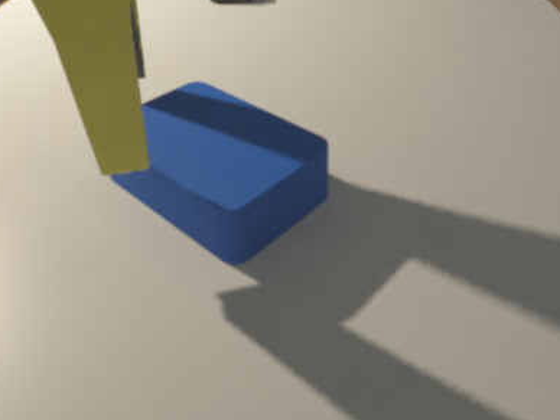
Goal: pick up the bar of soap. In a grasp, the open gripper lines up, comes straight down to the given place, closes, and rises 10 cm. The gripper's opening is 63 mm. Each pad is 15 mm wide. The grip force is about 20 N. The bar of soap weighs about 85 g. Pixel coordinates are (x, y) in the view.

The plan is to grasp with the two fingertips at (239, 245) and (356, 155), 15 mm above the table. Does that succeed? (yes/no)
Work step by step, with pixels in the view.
Way in: clear.
The fingers overlap it by 9 mm from their tips.
They meet a corner or a slope.
That's too steep for friction to hold.
Answer: no
